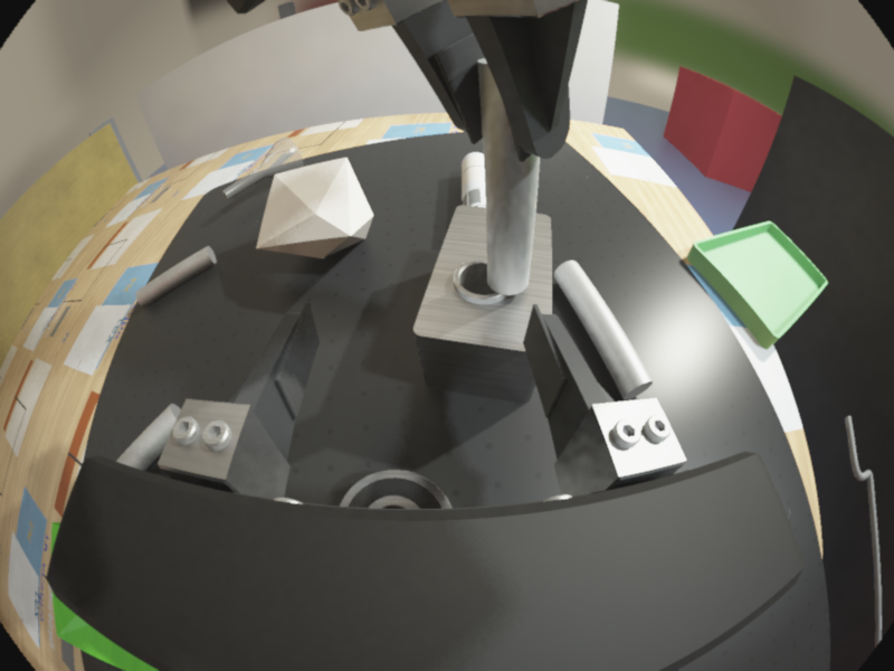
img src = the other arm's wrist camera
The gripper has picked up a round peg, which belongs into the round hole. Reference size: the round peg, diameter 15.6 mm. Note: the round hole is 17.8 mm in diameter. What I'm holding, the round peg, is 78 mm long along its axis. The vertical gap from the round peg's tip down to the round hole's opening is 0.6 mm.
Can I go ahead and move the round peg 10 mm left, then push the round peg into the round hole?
Not yet. Swing the round peg's rear end 3° right, pivoting on its tip. Then make that move, and guide it straight in.
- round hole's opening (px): [483, 277]
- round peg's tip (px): [508, 279]
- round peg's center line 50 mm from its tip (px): [511, 156]
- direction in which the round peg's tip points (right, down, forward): [0.10, 0.57, 0.82]
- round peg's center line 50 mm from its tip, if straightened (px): [520, 155]
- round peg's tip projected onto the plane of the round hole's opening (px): [507, 280]
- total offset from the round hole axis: 10 mm
